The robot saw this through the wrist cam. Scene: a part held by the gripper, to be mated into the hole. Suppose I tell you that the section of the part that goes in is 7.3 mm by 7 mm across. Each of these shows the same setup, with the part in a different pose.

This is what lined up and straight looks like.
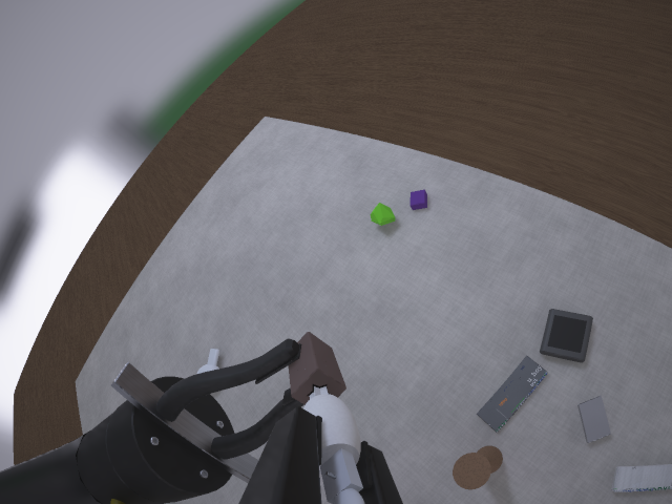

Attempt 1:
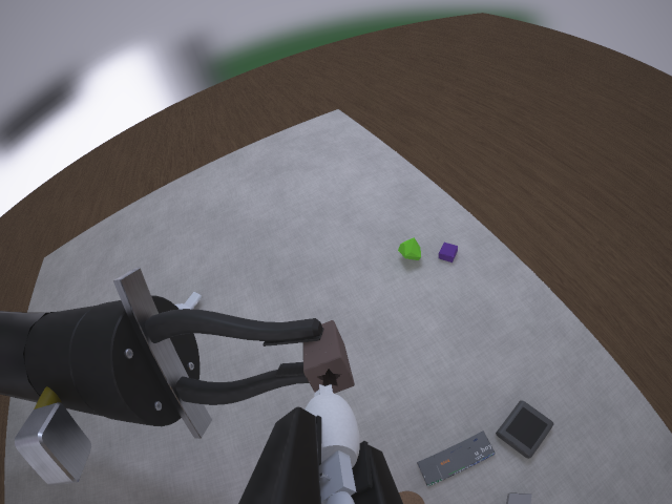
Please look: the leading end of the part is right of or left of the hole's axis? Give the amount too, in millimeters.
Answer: Left, 2 mm
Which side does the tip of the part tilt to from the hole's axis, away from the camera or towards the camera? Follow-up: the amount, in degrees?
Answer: 0°
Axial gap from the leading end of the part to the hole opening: 5 mm

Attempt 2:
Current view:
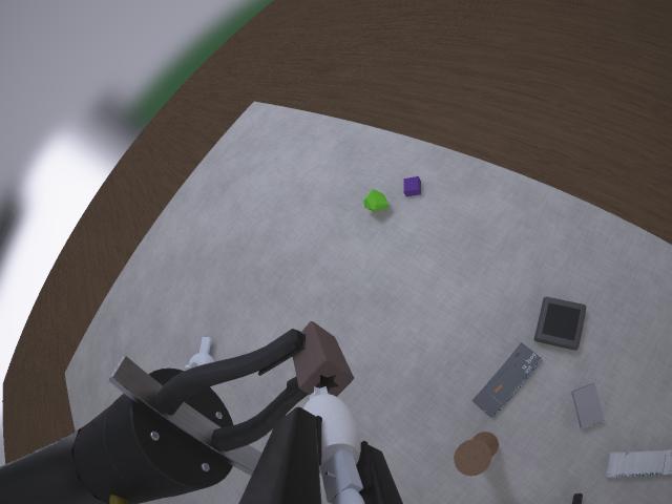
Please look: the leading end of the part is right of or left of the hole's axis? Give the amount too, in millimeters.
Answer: Left, 4 mm
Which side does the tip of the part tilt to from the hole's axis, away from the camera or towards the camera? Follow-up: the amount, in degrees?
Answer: Away, 3°
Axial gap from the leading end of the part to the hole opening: 0 mm

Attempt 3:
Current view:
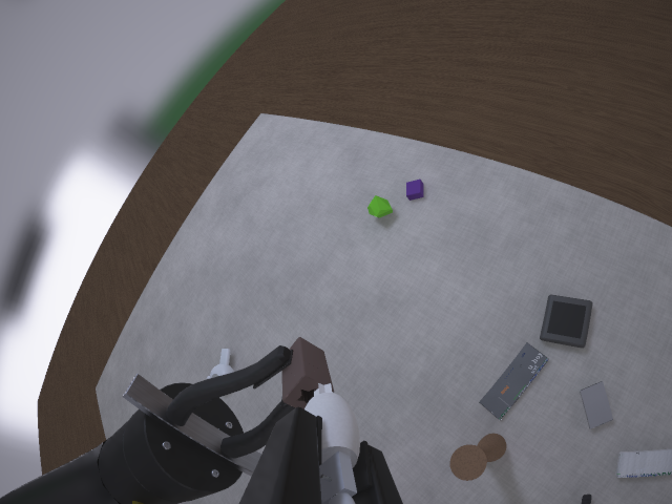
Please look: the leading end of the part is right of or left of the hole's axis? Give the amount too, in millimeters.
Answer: Right, 6 mm
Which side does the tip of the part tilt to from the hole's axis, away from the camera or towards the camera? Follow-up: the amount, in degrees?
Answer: Towards, 1°
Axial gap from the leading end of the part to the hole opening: 7 mm

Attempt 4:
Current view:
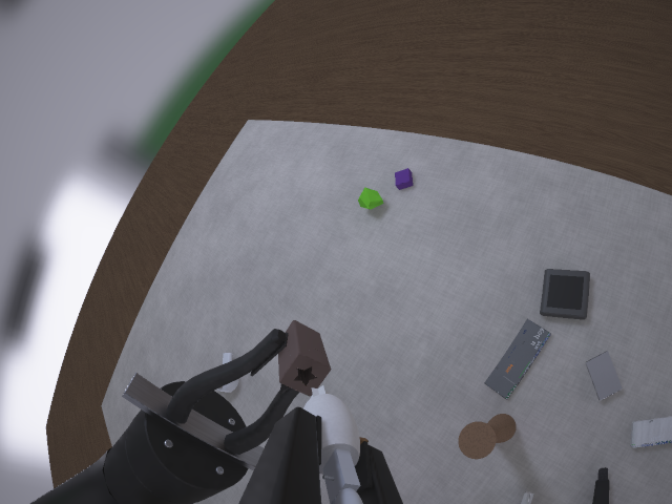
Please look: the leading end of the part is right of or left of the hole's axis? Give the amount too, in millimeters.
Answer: Right, 4 mm
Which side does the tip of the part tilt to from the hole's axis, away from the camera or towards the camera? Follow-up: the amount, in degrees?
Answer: 0°
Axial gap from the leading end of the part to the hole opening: 8 mm

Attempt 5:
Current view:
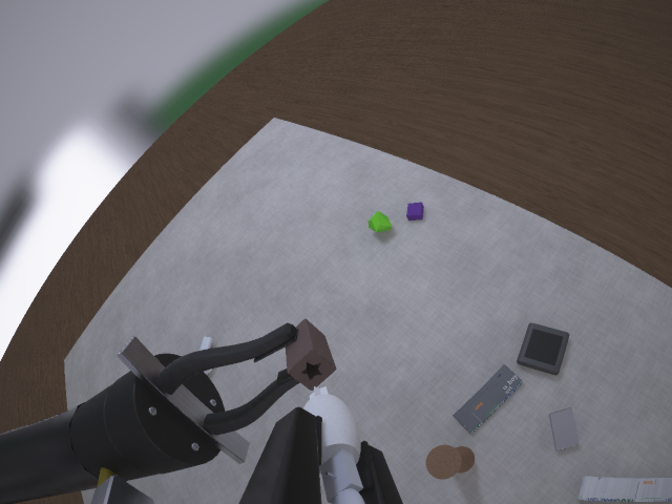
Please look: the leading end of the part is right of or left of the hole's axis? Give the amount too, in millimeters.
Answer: Right, 1 mm
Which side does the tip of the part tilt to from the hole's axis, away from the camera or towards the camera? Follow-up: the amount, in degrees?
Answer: 0°
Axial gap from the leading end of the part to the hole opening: 19 mm

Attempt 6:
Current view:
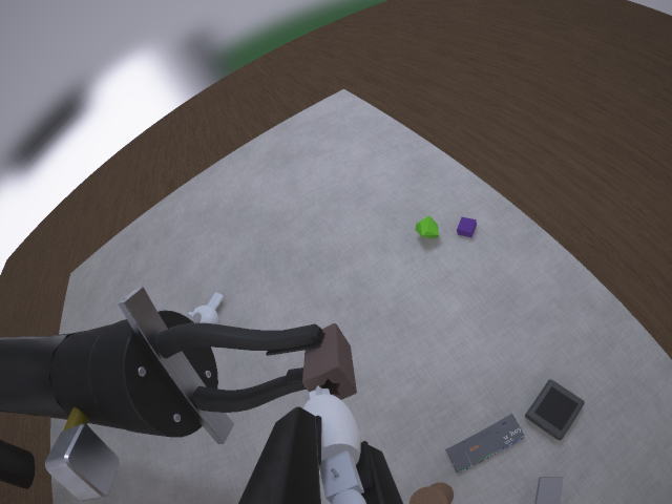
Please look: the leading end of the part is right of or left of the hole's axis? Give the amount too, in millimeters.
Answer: Left, 4 mm
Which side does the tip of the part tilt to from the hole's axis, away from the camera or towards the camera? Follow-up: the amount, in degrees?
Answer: Away, 5°
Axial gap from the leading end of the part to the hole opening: 1 mm

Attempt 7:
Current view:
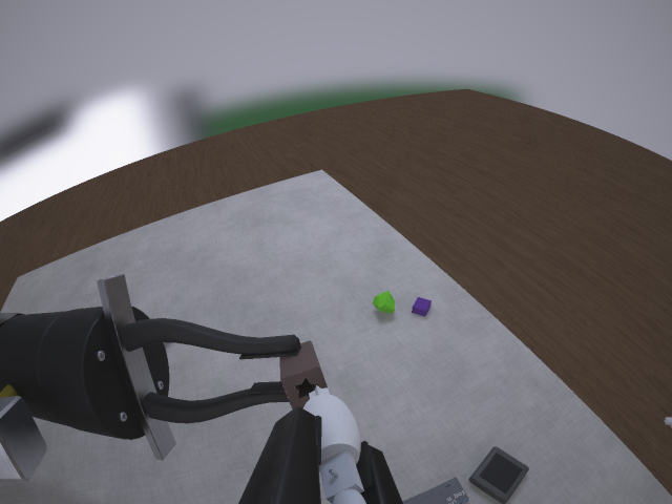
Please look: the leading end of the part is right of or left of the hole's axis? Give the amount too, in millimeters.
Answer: Right, 4 mm
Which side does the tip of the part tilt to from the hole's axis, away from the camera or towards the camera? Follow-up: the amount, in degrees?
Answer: Towards, 9°
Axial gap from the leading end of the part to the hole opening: 2 mm
